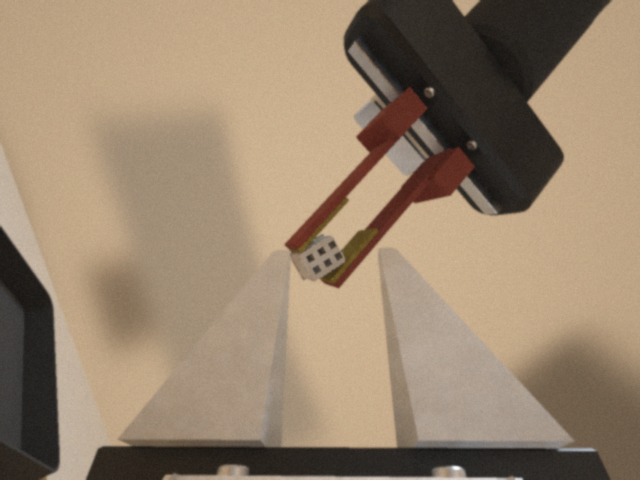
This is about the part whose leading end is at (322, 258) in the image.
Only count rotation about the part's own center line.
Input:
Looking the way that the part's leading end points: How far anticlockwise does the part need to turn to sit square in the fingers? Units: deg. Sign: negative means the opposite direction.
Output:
-17
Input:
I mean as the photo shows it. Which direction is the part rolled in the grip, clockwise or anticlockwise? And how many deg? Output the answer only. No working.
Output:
clockwise, 17°
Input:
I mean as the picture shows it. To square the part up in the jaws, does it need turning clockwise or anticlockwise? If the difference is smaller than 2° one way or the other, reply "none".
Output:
anticlockwise
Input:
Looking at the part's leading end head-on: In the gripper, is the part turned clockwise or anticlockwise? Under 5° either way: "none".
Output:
clockwise
